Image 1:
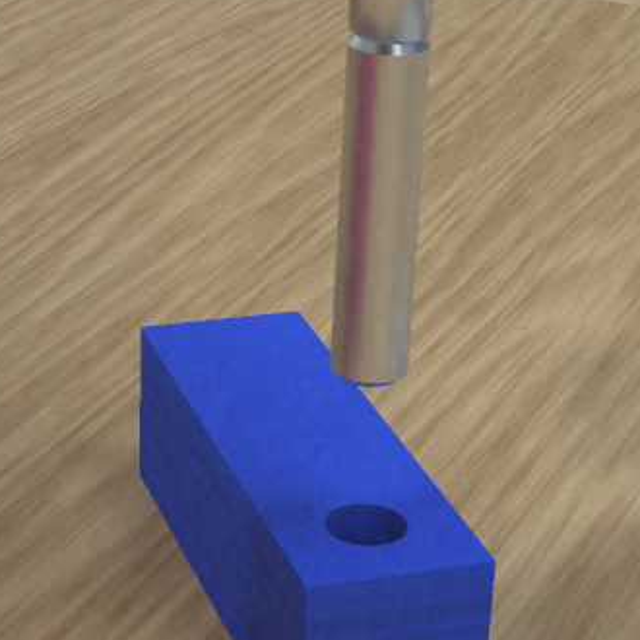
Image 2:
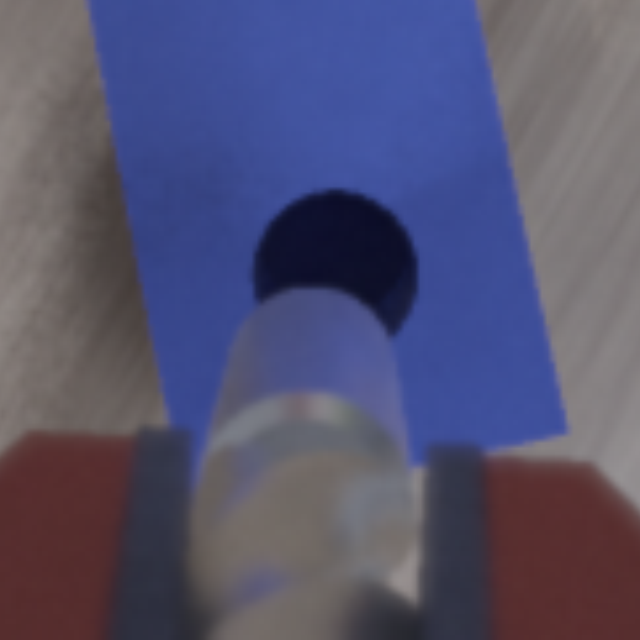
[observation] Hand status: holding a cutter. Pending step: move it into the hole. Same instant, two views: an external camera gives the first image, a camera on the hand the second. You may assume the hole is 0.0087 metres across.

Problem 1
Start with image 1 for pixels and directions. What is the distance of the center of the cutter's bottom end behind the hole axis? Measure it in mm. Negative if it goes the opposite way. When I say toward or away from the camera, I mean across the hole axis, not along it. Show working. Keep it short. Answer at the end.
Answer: Leading end at (368, 373), hole at (366, 524)
Gap along the axis ≈ 18.5 mm
Pushed straight in, it lands at (358, 536)
Its miss has a component of 12.4 px toward the viewer
Scale that way ≈ 4.86 px/mm
Offset = 12.4 / 4.86 = 2.6 mm
Final answer: -2.6

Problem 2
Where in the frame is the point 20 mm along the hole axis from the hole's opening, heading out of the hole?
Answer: (377, 348)

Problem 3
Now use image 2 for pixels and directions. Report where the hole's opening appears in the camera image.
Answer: (335, 274)

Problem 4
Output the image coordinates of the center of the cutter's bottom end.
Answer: (311, 372)

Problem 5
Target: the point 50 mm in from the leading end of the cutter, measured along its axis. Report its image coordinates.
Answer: (299, 608)

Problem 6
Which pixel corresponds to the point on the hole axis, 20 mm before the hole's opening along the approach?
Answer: (335, 322)

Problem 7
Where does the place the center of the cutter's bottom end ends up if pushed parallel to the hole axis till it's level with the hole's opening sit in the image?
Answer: (314, 322)
